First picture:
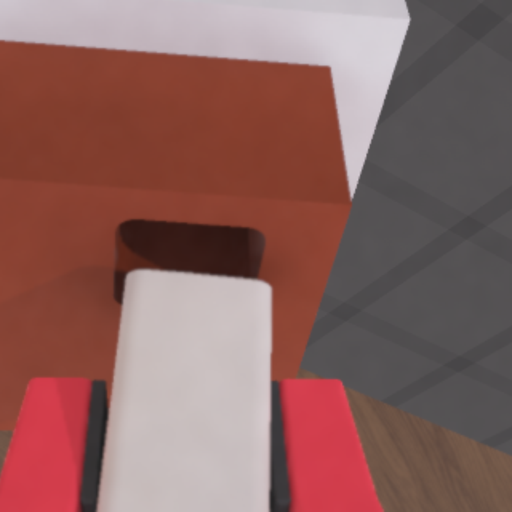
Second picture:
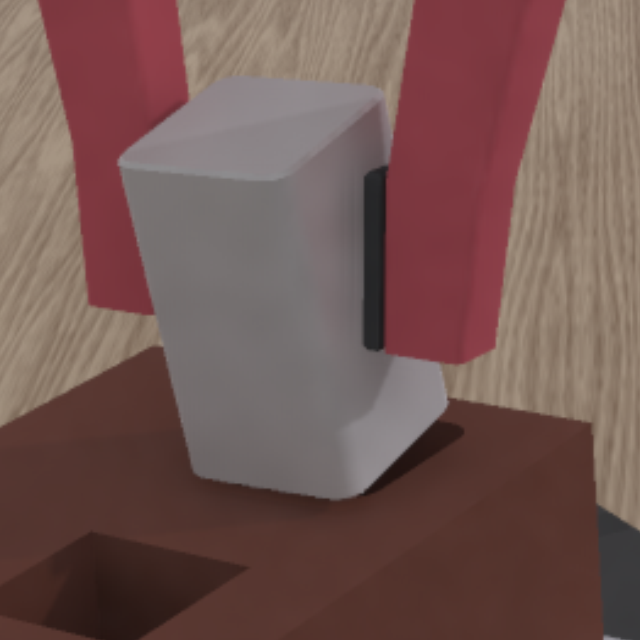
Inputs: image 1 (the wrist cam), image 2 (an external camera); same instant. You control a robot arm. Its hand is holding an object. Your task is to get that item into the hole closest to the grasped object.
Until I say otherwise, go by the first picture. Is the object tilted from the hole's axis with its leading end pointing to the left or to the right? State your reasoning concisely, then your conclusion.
Leading end at (195, 303)
30 mm back along its center line: (181, 502)
If it were straight, that would be at (191, 489)
The difference has a component of 9.2 px to the left
At about 7.28 px/mm, that's 9.2 / 7.28 = 1.3 mm
Its tail end leans asin(1.3 / 30) = 2° that way, so its leading end points to the right
Answer: right
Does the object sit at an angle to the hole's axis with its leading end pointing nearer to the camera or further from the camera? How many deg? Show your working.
If it were straight, the object would be seen about 55° from end-on
It's seen about 65° from end-on
Its tail end leans 65 - 55 = 10° further from the camera, so its leading end points nearer to the camera
Answer: nearer, 10°
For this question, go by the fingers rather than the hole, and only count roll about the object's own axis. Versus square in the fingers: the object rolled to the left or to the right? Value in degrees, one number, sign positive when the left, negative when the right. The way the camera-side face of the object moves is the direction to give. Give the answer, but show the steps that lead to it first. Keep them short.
Across its leading end, its midline runs from (129, 297) to (261, 310)
Square in the fingers, that would run from (129, 299) to (261, 308)
So it's rolled about 4° to the right
Answer: -4
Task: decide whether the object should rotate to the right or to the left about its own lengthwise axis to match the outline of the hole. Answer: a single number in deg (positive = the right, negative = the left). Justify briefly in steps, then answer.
Across its leading end, its midline runs from (129, 297) to (261, 310)
Matched to the hole, that would run from (129, 297) to (260, 310)
So it's rolled about 0°
Answer: 0
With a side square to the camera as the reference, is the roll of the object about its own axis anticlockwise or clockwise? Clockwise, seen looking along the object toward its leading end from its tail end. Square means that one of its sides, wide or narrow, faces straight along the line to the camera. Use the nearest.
clockwise
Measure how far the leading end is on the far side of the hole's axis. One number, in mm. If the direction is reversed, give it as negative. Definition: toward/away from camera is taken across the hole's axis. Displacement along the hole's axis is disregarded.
4.9
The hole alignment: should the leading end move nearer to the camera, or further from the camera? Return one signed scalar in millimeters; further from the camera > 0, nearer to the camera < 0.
-4.9
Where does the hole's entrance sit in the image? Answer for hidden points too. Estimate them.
(186, 269)
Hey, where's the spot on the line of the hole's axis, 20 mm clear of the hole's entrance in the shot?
(182, 383)
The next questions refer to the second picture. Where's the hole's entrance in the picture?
(333, 446)
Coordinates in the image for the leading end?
(321, 439)
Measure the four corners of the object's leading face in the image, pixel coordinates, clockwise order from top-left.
(189, 476), (293, 380), (452, 402), (351, 503)
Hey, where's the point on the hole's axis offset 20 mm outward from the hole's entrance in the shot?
(321, 276)
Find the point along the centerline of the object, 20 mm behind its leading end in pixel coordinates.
(285, 279)
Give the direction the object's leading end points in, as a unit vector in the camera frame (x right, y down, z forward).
[0.21, 0.91, 0.37]
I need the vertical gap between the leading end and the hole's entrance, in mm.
2.9 mm
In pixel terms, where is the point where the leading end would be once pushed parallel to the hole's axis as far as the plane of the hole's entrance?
(323, 464)
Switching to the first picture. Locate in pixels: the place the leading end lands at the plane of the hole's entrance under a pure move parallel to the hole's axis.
(195, 288)
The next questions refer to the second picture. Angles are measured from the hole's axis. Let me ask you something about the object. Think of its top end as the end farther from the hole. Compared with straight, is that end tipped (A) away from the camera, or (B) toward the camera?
B
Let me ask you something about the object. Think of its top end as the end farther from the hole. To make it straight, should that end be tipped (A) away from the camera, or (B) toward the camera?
A
